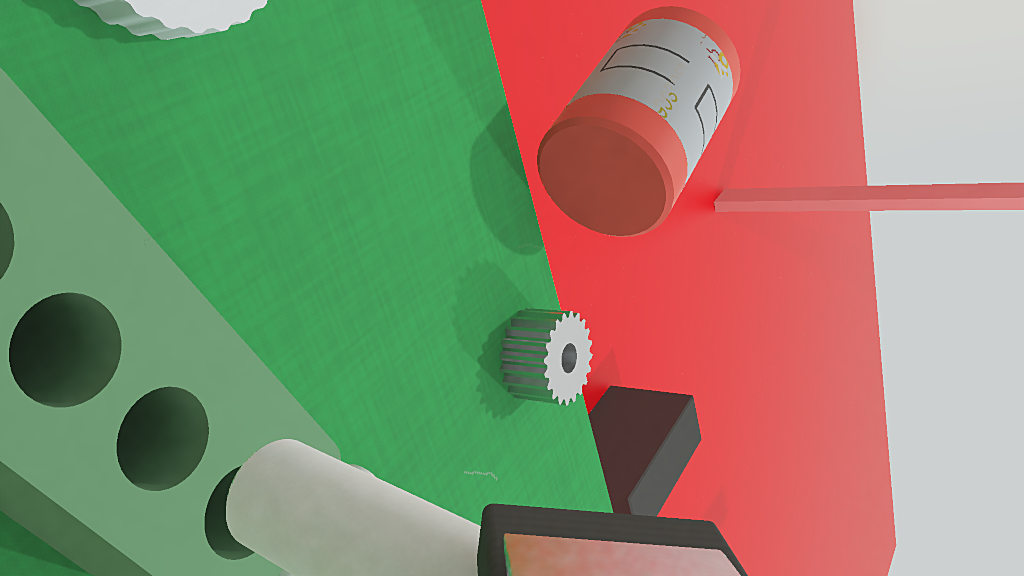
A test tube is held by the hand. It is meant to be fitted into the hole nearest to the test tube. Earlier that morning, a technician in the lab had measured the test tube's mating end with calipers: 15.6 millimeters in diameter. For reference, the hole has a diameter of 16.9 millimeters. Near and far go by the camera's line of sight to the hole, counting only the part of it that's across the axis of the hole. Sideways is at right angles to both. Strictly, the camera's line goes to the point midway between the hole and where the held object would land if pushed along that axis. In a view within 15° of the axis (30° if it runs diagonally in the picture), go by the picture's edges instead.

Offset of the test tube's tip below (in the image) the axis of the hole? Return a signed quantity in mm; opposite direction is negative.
3.8
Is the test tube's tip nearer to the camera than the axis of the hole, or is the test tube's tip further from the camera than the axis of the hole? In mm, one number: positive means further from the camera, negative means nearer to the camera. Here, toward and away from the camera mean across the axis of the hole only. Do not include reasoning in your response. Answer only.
-2.6
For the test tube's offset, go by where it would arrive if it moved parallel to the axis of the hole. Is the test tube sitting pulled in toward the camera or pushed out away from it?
Pulled in toward the camera, 2.6 mm.
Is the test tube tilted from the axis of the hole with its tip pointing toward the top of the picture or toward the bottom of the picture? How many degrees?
up, 9 degrees
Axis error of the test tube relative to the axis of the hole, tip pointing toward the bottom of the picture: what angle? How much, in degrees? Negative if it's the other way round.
-9
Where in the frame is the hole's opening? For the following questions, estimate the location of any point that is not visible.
[164, 438]
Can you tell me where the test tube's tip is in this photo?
[268, 490]
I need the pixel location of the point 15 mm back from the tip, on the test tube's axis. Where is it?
[342, 529]
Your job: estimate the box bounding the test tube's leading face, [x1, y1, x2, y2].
[226, 442, 307, 538]
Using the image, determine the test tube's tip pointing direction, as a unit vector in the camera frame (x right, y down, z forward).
[-0.80, -0.21, 0.57]
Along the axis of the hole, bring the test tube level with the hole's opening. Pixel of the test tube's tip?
[143, 458]
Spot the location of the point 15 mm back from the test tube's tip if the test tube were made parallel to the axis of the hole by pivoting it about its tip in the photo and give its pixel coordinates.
[345, 510]
